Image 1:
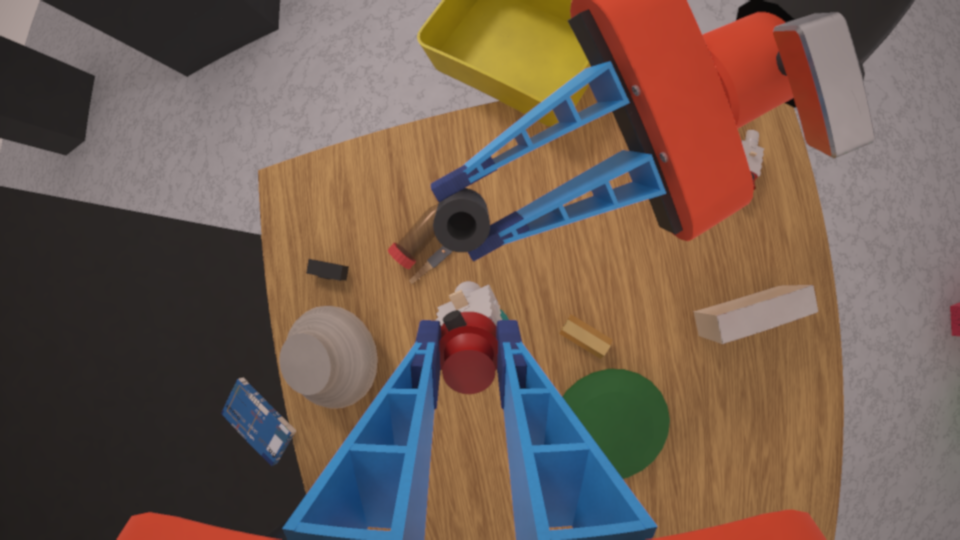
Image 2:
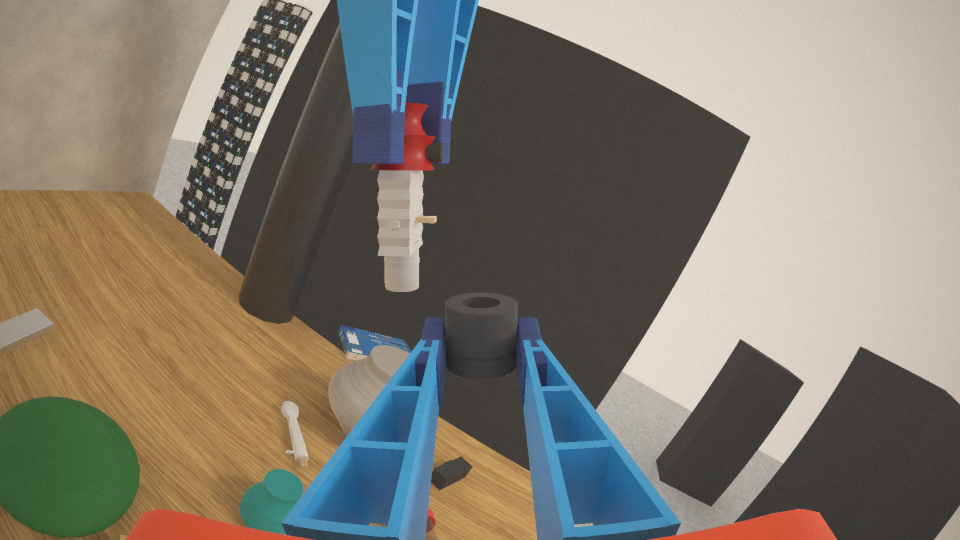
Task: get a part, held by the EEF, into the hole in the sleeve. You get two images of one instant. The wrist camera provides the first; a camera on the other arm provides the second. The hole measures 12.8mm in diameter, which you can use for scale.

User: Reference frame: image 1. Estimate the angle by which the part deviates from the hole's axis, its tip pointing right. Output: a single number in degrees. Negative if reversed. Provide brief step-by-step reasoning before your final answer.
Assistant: Tip at (468, 294)
50 mm back along its center line: (468, 349)
If it were straight, that would be at (469, 354)
The difference has a component of 0.4 px left
At about 2.87 px/mm, that's 0.4 / 2.87 = 0.1 mm
Its tail end leans asin(0.1 / 50) = 0° that way
Final answer: 0
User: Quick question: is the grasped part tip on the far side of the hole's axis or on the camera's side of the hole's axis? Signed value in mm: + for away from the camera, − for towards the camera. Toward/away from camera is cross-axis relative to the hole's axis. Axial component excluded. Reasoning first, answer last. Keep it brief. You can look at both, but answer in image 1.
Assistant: Image 1: tip at (468, 294), hole at (461, 225)
Image 2: tip at (401, 287), hole at (481, 302)
Let g be the gap along the axis, d the offset away from image 1's camera, and s the offset to the right in image 1
s ≈ 3.6 mm
In image 1 it looks 30.4 mm out along the axis: 0.28 g + 0.96 d - 0.03 s = 30.4
In image 2 it looks 5.4 mm out along the axis: 0.96 g + 0.15 d - 0.26 s = 5.4
Solving: g = 1.7 mm, d = 31.3 mm
Final answer: 31.3
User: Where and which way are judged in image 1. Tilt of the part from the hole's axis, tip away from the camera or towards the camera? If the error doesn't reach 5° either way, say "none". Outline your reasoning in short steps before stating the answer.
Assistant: If it were straight, the part would be seen about 25° from end-on
It's seen about 23° from end-on
Its tail end leans 25 - 23 = 2° towards the camera, so its tip points away from the camera
Final answer: none
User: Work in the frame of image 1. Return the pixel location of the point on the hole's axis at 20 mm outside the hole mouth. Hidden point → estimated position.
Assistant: (460, 240)
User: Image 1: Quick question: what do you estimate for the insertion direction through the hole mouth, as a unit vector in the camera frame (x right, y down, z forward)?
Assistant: [-0.03, -0.38, 0.93]
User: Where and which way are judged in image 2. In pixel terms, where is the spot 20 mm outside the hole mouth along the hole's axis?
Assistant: (481, 243)
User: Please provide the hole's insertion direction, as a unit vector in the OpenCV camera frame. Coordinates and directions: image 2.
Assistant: [0.00, 0.97, 0.23]
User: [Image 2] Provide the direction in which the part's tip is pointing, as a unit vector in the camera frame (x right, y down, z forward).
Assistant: [-0.04, 0.97, 0.24]
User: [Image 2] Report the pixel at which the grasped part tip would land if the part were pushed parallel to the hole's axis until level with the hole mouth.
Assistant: (402, 292)
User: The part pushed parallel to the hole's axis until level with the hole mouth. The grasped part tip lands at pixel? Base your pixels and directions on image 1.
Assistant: (468, 292)
